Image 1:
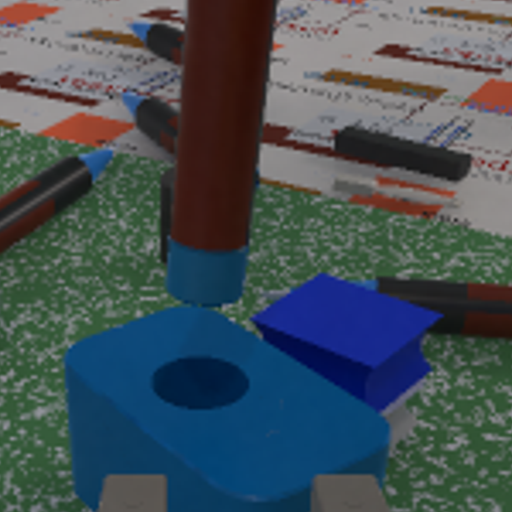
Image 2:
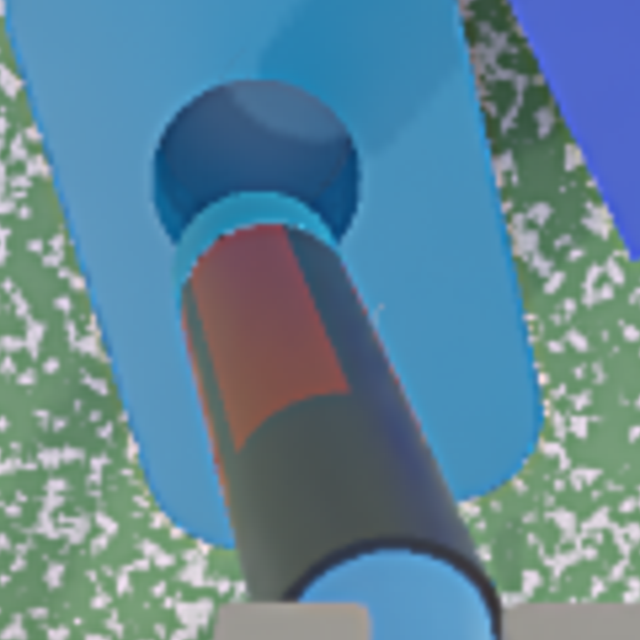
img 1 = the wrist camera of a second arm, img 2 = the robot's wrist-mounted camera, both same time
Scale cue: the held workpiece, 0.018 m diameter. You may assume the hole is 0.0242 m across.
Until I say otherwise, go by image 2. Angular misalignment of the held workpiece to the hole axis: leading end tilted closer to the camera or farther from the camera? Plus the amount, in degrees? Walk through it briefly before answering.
If it were straight, the held workpiece would be seen about 21° from end-on
It's seen about 18° from end-on
Its tail end leans 21 - 18 = 3° closer to the camera, so its leading end points farther from the camera
Final answer: 3° farther
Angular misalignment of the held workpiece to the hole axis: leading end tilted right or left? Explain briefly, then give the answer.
Leading end at (254, 271)
50 mm back along its center line: (312, 436)
If it were straight, that would be at (252, 474)
The difference has a component of 59.6 px right
At about 11.26 px/mm, that's 59.6 / 11.26 = 5.3 mm
Its tail end leans asin(5.3 / 50) = 6° that way, so its leading end points left
Final answer: Left
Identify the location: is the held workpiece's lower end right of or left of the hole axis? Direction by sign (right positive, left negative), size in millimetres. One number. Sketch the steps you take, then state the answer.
Leading end at (254, 271), hole at (256, 182)
Gap along the axis ≈ 24.9 mm
Pushed straight in, it lands at (255, 193)
Its miss has a component of 0.1 px left
Scale that way ≈ 8.69 px/mm
Offset = 0.1 / 8.69 = 0.0 mm
Final answer: 0.0
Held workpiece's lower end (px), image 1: (204, 293)
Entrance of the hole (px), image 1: (199, 382)
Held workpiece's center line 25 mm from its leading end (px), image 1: (214, 184)
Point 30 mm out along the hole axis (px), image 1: (202, 270)
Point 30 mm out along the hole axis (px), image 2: (254, 277)
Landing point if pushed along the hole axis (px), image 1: (202, 384)
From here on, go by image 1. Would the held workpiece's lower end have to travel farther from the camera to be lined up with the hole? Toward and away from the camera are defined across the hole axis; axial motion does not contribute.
Yes
